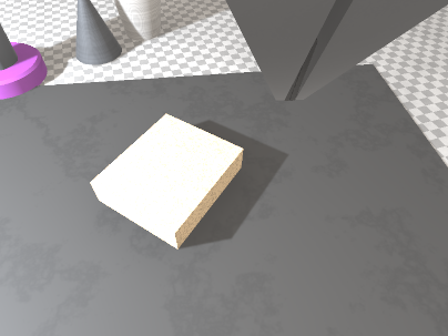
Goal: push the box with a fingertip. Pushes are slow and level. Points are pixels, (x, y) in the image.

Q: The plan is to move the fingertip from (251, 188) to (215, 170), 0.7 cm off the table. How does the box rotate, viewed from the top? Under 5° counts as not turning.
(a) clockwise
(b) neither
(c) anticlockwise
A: c
